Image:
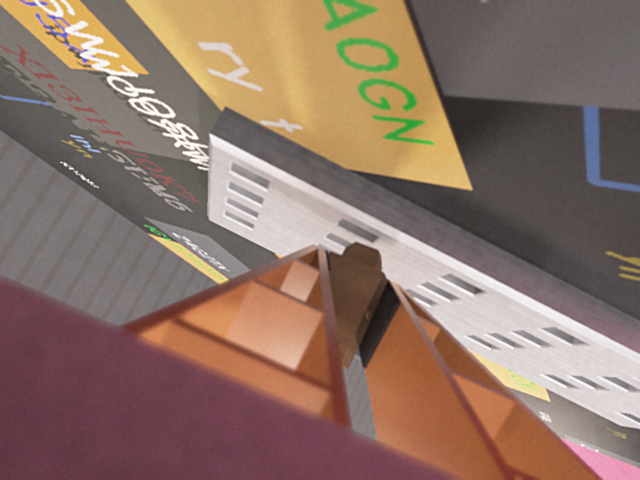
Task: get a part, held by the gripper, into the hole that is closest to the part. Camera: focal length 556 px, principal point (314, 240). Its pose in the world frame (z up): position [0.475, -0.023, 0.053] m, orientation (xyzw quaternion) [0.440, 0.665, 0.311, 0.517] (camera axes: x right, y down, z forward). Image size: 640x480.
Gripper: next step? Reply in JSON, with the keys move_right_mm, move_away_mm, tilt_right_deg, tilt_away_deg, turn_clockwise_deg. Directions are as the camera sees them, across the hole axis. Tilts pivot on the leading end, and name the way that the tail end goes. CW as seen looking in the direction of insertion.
{"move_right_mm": -4.1, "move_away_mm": 0.9, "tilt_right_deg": 2, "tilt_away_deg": -2, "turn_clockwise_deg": 28}
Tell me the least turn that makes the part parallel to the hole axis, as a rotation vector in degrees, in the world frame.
[-2, -2, 0]
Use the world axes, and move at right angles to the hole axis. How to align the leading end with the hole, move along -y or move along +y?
-y
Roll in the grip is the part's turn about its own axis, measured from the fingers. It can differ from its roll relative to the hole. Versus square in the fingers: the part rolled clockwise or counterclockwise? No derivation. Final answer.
counterclockwise
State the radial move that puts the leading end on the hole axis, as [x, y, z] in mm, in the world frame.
[1.0, -4.1, 0.0]
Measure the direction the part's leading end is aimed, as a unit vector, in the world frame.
[-0.03, 0.03, -1.00]
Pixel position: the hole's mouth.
(357, 232)
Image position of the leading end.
(368, 248)
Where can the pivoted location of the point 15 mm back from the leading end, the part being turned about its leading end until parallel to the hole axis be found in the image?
(344, 304)
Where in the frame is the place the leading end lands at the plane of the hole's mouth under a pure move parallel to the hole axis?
(373, 237)
